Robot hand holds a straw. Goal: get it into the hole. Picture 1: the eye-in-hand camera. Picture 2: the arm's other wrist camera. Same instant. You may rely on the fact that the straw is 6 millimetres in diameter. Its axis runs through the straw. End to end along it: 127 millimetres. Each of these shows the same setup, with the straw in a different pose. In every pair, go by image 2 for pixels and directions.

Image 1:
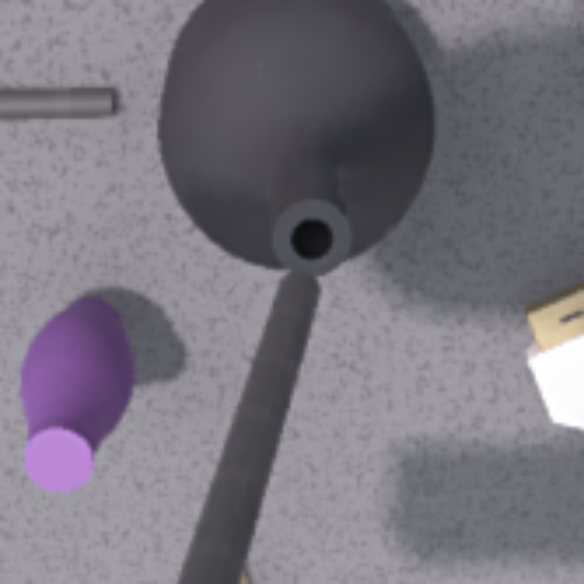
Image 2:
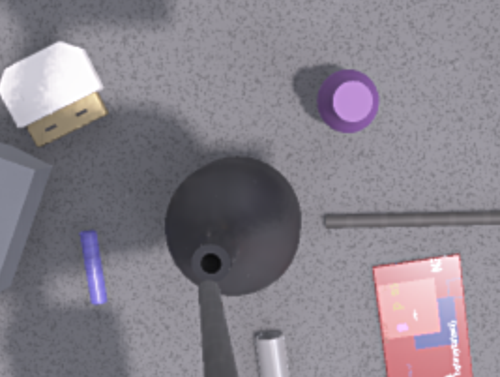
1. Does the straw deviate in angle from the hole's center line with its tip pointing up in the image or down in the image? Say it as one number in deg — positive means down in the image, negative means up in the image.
3
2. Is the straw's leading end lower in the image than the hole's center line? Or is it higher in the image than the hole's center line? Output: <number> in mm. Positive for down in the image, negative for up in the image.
1.8
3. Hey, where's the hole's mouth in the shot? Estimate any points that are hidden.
(211, 263)
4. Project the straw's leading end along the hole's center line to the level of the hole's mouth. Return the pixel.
(220, 269)
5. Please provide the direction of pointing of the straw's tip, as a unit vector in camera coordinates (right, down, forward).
[-0.16, -0.19, 0.97]
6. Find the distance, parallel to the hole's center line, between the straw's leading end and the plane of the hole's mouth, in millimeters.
29.5 mm

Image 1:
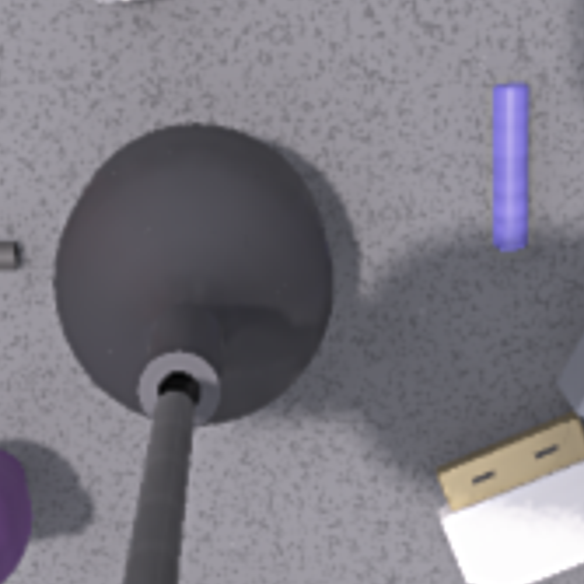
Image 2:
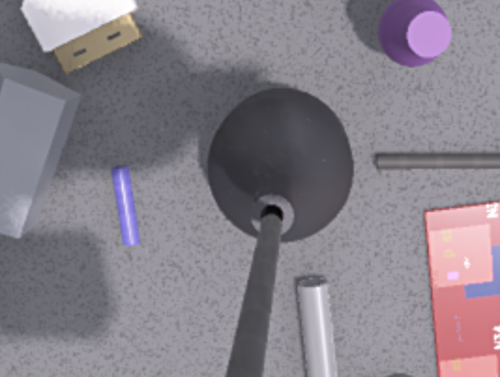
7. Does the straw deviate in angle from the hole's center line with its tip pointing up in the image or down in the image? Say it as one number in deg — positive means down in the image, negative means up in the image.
0
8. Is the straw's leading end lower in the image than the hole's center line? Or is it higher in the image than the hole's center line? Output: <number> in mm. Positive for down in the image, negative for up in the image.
0.2
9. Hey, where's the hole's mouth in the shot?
(272, 215)
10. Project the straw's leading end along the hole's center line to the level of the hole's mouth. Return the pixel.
(273, 216)
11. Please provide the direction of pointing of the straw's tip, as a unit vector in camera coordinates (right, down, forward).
[-0.01, -0.35, 0.94]
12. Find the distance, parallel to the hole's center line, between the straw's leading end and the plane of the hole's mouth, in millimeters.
10.3 mm

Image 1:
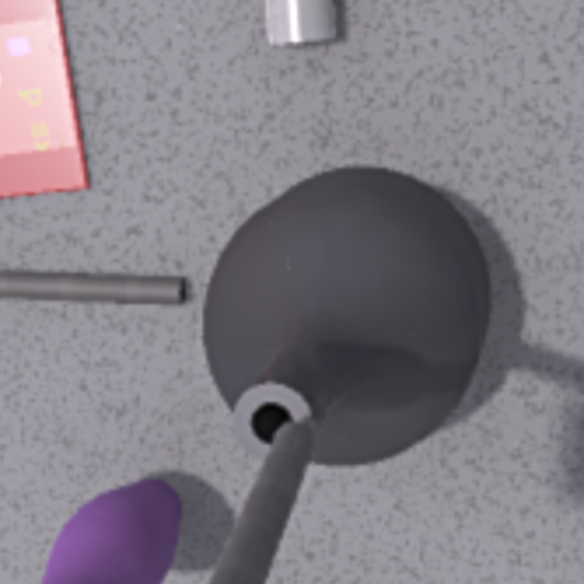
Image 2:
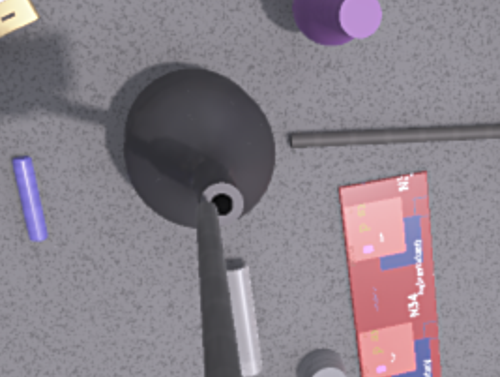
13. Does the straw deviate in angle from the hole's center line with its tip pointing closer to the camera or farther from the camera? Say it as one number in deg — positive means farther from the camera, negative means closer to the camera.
1
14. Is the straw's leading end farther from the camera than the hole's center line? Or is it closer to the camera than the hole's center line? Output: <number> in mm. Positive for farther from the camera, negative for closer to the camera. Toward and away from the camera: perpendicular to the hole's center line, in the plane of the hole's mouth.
-1.7
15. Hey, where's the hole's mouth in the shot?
(221, 204)
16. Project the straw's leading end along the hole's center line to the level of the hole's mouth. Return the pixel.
(204, 204)
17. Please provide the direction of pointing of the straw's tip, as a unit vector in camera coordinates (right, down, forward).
[-0.15, -0.38, 0.91]
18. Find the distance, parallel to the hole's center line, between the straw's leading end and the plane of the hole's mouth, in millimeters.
7.5 mm

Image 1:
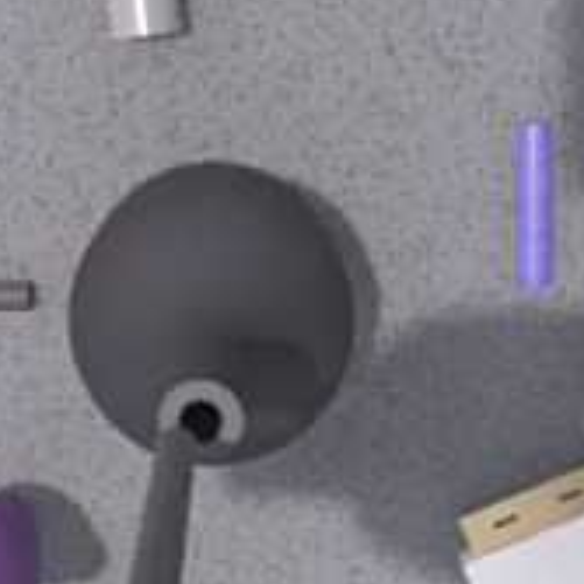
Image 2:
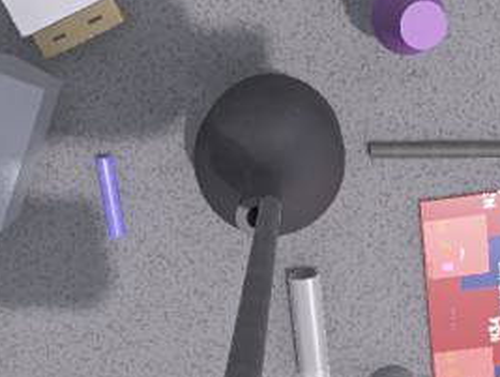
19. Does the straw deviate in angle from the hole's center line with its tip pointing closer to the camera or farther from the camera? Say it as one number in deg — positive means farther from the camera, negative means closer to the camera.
0
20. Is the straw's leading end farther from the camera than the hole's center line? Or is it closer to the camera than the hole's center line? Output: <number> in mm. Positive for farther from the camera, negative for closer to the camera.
-4.1
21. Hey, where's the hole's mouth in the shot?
(258, 217)
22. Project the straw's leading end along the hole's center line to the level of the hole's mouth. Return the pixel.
(270, 205)
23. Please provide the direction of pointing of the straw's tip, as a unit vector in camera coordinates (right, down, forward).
[-0.01, -0.39, 0.92]
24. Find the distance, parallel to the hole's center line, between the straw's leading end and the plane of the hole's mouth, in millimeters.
0.9 mm
